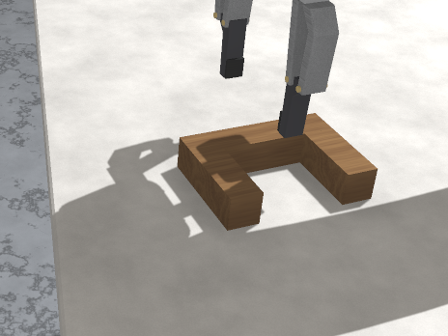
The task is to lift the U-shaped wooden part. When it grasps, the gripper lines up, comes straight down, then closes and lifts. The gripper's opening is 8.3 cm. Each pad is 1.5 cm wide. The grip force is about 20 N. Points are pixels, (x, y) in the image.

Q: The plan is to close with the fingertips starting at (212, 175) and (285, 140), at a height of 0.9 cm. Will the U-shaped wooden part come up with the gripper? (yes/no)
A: no
